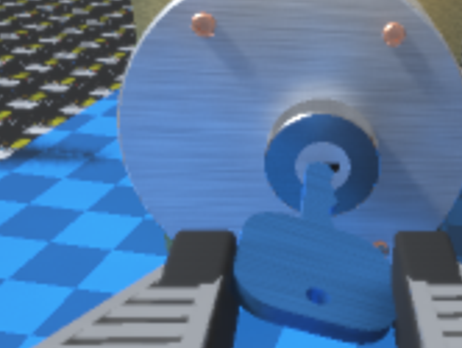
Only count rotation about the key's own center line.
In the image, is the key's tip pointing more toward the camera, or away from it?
Away
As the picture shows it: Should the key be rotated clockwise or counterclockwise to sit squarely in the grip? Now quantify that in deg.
19° counterclockwise
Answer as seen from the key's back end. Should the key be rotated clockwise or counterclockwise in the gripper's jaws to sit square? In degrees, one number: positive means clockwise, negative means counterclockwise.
-19
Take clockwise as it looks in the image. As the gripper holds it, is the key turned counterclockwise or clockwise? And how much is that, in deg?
19° clockwise
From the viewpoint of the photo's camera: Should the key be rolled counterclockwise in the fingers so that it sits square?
Yes
